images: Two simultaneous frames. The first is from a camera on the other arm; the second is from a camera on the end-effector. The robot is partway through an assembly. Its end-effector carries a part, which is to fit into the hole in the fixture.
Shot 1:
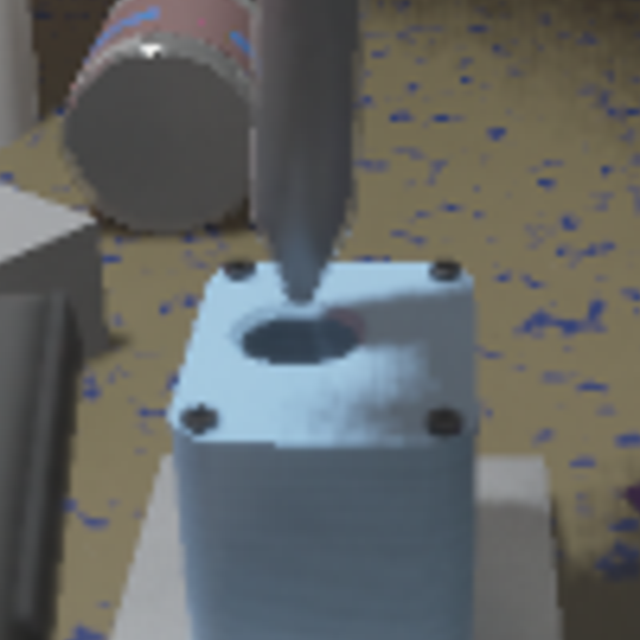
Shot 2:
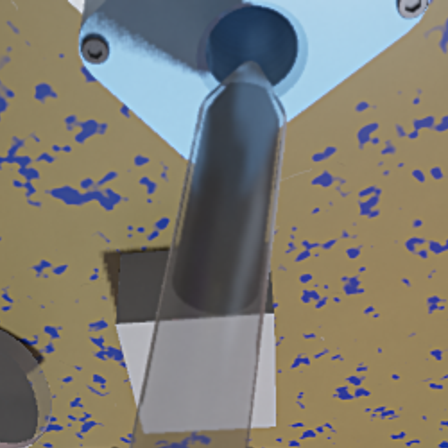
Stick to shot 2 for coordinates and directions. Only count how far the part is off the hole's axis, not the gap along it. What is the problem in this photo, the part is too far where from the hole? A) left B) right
A
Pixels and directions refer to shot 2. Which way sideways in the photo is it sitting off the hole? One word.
left
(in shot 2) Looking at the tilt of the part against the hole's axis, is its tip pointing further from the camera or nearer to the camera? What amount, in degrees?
nearer, 2.2 degrees
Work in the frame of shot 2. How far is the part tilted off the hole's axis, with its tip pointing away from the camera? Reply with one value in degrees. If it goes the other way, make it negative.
-2.2
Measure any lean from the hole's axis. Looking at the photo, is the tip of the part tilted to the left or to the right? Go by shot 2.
To the right.
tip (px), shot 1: (300, 303)
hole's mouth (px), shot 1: (298, 332)
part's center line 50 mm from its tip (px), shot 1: (310, 18)
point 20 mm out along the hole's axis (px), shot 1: (295, 227)
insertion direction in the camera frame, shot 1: [0.01, 0.91, 0.42]
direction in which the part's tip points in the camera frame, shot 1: [-0.05, 0.96, 0.29]
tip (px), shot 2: (250, 70)
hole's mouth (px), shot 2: (252, 56)
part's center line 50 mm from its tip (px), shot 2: (223, 238)
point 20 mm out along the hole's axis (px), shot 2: (255, 111)
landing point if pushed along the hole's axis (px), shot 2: (249, 57)
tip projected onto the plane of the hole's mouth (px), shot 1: (301, 330)
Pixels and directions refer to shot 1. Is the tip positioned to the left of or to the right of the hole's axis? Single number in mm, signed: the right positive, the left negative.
0.4
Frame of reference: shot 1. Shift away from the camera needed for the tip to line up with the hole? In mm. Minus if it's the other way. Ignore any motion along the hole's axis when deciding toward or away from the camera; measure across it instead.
-0.5
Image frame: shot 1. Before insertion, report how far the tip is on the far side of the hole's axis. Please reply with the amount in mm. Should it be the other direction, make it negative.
0.5
